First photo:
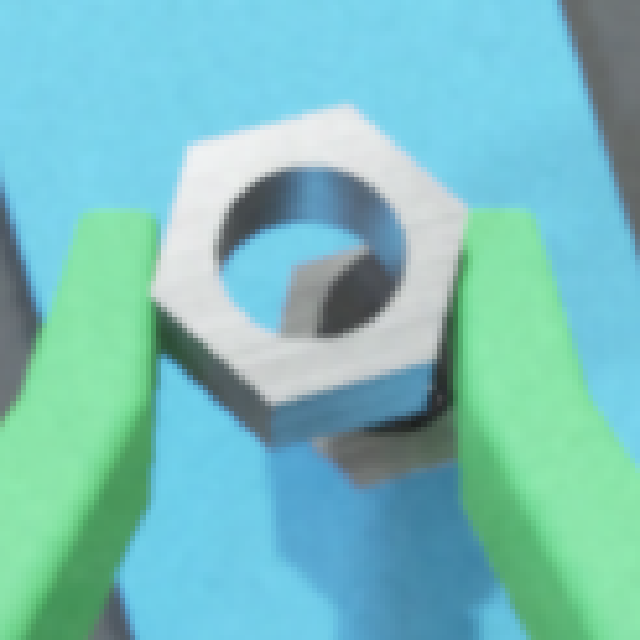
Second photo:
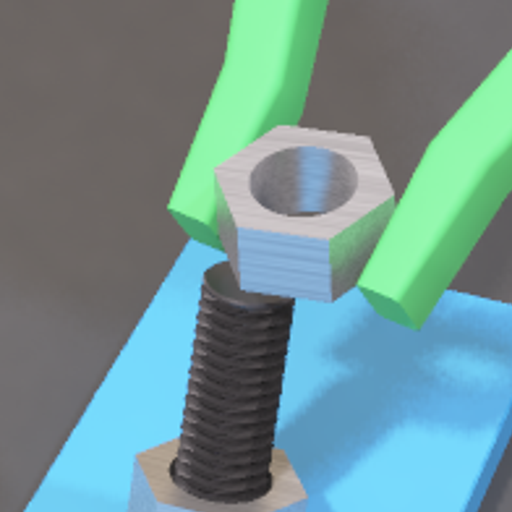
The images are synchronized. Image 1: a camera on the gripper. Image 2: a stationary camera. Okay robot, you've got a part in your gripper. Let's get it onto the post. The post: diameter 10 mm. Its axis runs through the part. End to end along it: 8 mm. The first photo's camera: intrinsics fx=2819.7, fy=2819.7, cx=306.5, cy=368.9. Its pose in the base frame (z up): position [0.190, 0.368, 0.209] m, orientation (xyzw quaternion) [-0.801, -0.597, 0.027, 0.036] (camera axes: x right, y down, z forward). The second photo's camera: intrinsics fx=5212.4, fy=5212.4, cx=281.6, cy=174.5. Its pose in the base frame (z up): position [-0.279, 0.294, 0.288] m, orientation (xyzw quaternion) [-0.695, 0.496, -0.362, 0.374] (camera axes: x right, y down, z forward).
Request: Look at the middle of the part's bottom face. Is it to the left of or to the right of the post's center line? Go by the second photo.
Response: Right

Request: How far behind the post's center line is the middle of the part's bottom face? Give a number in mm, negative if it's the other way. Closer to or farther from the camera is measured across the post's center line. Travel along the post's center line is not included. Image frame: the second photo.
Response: -2.7

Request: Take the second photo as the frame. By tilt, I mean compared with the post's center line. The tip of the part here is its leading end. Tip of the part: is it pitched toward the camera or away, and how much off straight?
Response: Away, 13°

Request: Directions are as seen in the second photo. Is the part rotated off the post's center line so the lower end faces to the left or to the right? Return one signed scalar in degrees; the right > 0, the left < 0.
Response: 9

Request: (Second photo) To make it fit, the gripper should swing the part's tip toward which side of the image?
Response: Left
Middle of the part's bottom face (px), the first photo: (306, 308)
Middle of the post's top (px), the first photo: (401, 321)
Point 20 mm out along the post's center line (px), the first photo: (413, 282)
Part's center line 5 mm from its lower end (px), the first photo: (308, 275)
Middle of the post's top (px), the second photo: (250, 281)
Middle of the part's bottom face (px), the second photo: (306, 246)
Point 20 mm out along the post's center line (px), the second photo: (276, 105)
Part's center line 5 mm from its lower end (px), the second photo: (304, 208)
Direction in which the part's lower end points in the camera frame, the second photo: [0.04, 0.77, 0.64]
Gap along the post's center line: 6.3 mm
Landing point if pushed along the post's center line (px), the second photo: (298, 301)
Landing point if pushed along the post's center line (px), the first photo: (306, 320)
